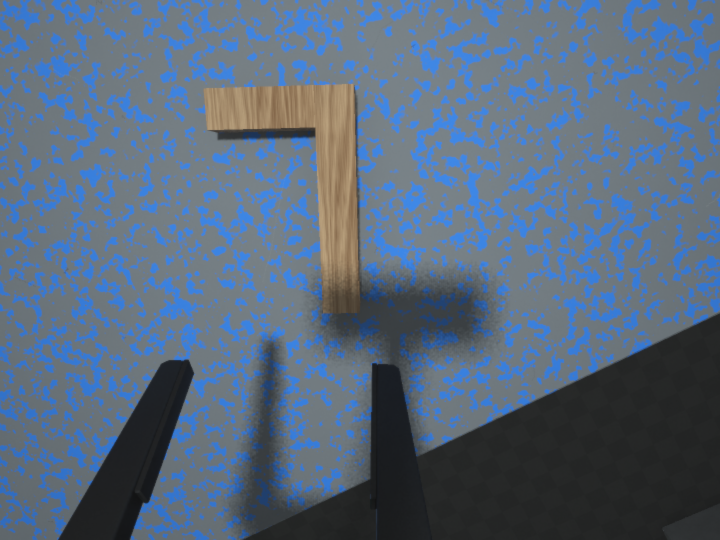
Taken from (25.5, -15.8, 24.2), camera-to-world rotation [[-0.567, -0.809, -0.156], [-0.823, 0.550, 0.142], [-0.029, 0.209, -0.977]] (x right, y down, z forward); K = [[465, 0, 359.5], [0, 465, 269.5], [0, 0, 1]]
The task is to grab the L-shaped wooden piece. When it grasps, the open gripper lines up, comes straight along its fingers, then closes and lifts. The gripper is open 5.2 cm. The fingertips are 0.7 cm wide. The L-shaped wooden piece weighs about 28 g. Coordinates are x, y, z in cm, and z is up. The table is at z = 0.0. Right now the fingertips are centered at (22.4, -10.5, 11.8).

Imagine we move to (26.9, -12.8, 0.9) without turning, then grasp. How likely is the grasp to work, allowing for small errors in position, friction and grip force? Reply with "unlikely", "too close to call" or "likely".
too close to call

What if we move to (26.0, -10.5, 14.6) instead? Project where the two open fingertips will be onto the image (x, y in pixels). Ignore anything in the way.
(38, 288) and (275, 292)
